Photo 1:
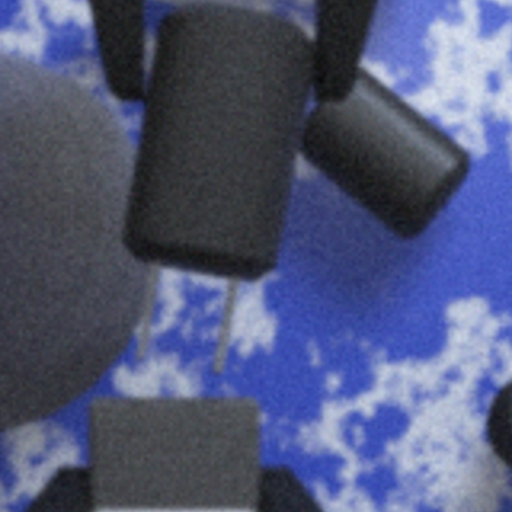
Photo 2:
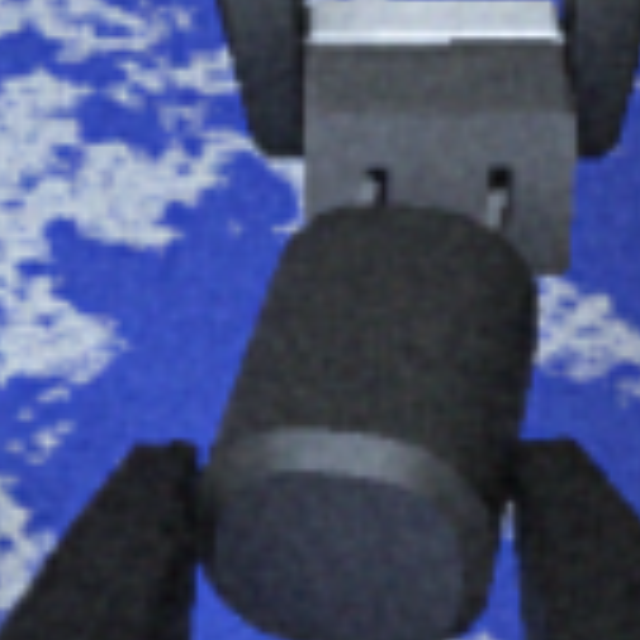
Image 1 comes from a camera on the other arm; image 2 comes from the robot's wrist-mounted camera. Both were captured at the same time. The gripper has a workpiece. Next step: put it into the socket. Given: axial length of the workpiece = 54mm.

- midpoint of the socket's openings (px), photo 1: (174, 401)
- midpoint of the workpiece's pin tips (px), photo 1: (178, 366)
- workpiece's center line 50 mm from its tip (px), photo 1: (235, 51)
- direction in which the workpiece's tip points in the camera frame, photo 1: [-0.18, 0.98, 0.13]
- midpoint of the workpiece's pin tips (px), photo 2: (434, 210)
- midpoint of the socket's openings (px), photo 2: (439, 198)
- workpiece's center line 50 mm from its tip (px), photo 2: (346, 535)
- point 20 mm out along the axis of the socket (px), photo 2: (446, 304)
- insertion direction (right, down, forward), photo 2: [-0.01, -0.59, 0.81]
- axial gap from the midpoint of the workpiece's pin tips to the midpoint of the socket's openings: 5.8 mm
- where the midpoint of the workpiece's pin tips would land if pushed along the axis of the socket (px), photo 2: (432, 180)
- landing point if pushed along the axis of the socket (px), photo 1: (178, 402)

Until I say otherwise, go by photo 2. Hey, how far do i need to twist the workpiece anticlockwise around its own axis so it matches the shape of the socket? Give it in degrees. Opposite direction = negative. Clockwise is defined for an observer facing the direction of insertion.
0

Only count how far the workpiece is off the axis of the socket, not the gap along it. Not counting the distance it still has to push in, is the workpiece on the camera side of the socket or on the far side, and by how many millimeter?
On the camera side, 2.1 mm.

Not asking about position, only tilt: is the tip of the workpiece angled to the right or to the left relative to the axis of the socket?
right

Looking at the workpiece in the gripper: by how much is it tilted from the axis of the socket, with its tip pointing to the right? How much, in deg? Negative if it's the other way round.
+10

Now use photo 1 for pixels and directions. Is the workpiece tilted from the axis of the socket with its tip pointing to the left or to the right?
left
